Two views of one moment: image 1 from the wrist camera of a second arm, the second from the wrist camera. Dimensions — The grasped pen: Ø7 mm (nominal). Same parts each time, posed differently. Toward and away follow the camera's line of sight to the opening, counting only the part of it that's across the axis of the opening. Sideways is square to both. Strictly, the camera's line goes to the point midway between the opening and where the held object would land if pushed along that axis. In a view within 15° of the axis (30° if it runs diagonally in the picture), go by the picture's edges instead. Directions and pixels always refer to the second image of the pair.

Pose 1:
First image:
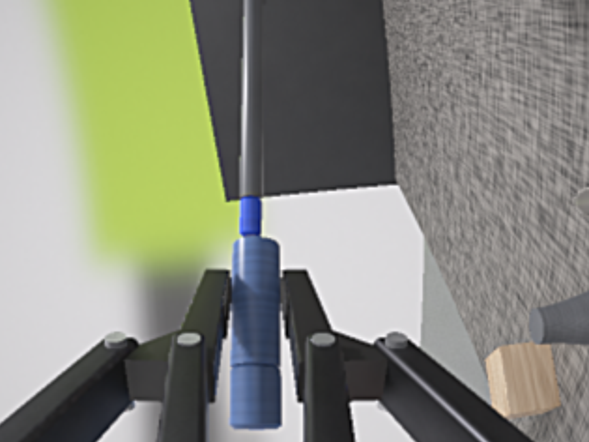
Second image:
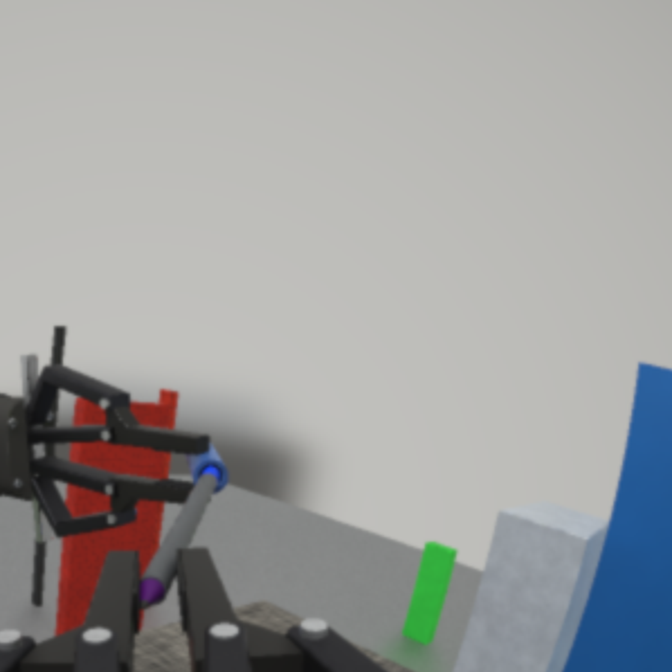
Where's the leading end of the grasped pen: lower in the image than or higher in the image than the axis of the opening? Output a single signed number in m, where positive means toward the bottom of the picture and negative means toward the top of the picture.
-0.0017
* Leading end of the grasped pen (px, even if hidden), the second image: [211, 474]
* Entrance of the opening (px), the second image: [210, 477]

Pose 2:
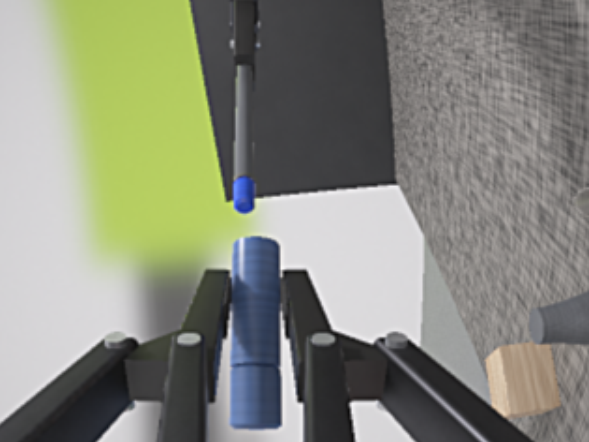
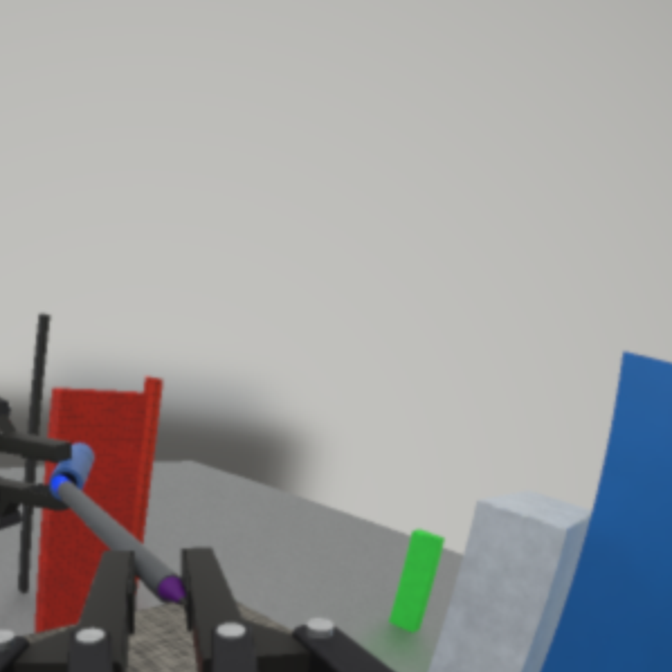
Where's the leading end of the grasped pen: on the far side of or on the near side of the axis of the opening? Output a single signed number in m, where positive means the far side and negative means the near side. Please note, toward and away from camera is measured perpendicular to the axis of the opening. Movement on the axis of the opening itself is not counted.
-0.0029
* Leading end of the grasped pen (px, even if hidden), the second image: [59, 483]
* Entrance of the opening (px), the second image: [65, 484]

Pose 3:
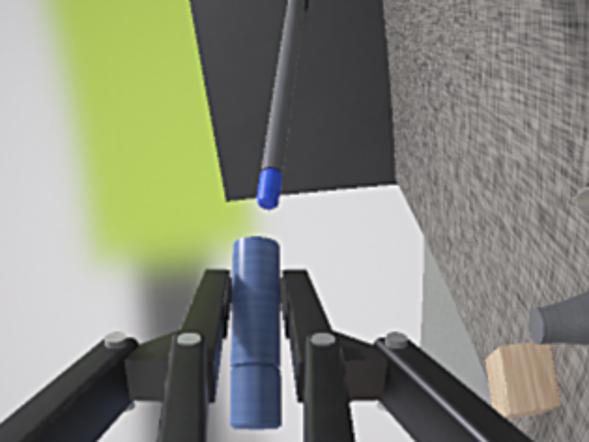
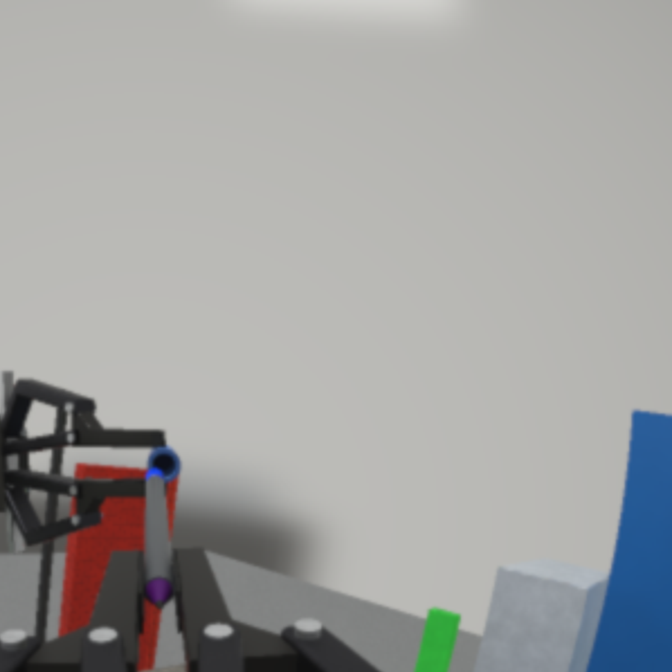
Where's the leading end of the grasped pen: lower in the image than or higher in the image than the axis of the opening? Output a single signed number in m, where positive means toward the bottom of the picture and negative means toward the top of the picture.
+0.0036
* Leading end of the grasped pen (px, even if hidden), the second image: [154, 476]
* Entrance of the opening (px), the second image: [164, 465]
